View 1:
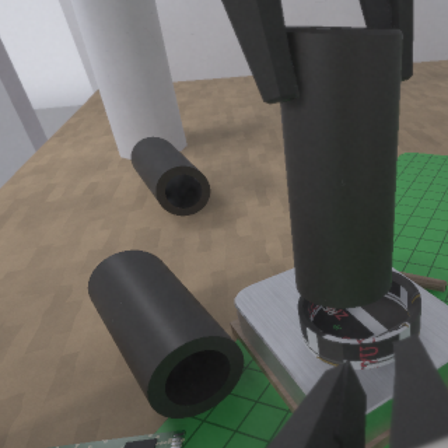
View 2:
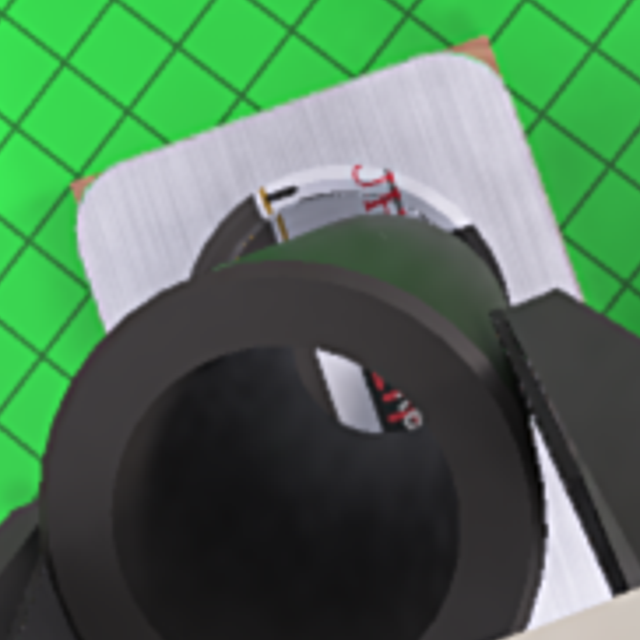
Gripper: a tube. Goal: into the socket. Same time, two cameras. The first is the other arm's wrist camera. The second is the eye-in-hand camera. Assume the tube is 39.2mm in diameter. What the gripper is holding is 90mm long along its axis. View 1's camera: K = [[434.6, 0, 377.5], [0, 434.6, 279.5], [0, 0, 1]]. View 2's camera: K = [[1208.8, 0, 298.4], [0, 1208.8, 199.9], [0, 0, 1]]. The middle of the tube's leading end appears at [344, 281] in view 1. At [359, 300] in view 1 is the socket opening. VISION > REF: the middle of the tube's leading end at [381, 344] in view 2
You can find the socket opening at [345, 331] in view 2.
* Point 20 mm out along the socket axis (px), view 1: [357, 261]
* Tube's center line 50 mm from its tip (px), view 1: [341, 160]
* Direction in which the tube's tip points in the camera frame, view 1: [-0.02, 0.86, 0.51]
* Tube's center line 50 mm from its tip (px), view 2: [343, 412]
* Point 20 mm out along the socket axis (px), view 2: [338, 342]
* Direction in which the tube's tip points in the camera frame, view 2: [0.15, -0.03, 0.99]
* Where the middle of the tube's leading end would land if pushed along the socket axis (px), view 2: [382, 338]
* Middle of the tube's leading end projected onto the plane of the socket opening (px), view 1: [345, 301]
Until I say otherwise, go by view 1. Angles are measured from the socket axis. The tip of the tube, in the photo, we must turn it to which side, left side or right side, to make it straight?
right
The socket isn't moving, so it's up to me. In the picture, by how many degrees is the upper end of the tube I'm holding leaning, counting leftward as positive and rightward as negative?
-3.0°
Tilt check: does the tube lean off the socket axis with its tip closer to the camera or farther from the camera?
Closer
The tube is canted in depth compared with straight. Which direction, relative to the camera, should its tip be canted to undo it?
Away from the camera
